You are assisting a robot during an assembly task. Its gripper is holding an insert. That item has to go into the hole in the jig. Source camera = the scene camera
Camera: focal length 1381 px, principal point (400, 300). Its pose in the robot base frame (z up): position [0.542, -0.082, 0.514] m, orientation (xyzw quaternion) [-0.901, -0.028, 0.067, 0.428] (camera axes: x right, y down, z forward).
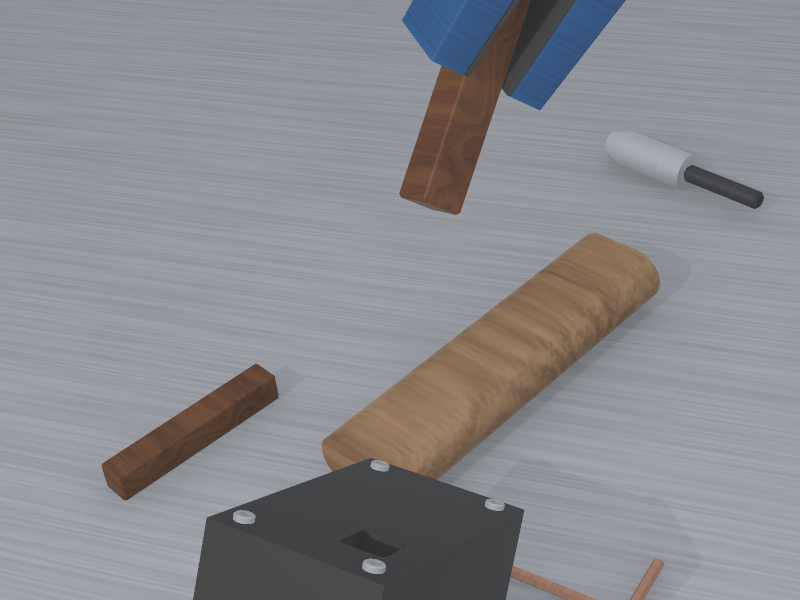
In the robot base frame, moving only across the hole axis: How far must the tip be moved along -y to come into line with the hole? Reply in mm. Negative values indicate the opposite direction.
+1

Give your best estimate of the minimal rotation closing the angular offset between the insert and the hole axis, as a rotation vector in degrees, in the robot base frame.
[11, -7, 1]

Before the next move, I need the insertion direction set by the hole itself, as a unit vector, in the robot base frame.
[-0.21, -0.50, -0.84]

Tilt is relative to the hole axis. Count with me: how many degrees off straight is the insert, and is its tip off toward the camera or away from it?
11 degrees, toward the camera.

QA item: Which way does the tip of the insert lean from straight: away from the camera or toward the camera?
The tip leans 11° toward the camera.

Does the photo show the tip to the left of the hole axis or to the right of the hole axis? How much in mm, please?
Left, 2 mm

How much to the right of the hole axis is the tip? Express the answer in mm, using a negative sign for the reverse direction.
-2

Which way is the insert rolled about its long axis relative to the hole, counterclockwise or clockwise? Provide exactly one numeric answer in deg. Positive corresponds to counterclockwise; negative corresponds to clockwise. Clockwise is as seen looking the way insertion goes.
-30

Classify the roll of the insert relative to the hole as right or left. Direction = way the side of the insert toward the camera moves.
Left

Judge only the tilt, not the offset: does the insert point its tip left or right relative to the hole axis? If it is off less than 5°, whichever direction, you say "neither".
Left

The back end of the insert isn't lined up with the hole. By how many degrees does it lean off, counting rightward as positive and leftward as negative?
+8°

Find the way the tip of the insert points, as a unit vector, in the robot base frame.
[-0.32, -0.64, -0.70]

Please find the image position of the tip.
(428, 206)

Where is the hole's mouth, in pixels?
(373, 543)

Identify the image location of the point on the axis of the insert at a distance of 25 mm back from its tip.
(468, 86)

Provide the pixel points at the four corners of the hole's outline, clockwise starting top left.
(337, 541), (363, 529), (408, 545), (383, 558)

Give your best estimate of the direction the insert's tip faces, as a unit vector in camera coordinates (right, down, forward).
[-0.31, 0.95, -0.01]

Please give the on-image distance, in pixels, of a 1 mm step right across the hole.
4.8

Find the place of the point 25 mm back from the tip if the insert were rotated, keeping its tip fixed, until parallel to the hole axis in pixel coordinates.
(452, 80)

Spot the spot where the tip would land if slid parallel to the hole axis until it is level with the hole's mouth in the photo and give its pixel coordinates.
(365, 540)
